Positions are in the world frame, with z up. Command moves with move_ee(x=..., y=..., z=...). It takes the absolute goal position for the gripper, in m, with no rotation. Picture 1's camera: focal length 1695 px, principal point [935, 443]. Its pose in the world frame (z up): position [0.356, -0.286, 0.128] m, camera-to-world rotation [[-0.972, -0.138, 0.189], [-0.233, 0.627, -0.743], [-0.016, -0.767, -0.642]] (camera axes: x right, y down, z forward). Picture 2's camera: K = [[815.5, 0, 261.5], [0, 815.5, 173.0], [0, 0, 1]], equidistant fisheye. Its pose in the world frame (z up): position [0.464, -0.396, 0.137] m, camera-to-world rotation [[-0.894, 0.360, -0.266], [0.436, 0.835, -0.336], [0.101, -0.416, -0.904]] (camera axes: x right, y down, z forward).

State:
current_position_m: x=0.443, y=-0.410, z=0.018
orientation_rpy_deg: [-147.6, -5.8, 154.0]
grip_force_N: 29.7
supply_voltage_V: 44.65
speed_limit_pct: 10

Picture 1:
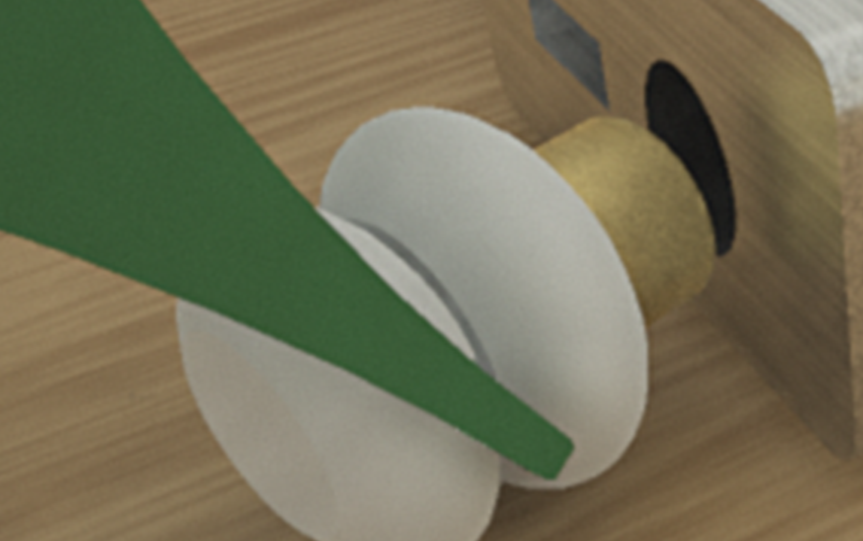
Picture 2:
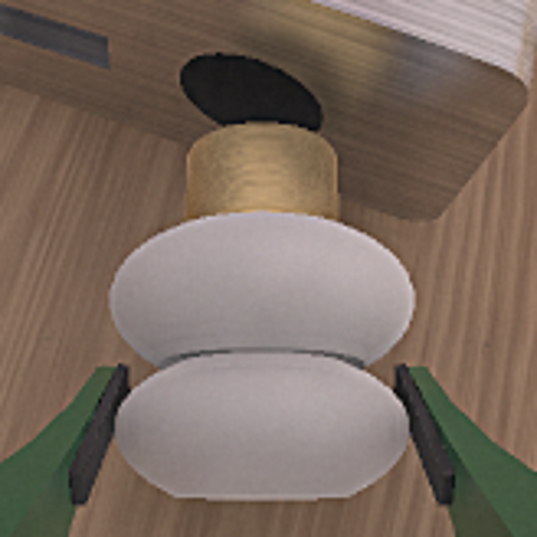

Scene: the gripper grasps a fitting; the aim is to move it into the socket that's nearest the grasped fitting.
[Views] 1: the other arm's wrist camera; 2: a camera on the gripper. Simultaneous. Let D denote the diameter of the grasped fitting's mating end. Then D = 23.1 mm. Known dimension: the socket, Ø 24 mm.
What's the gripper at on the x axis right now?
0.443 m

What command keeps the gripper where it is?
move_ee(x=0.443, y=-0.410, z=0.018)

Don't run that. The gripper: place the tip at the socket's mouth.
move_ee(x=0.441, y=-0.419, z=0.019)
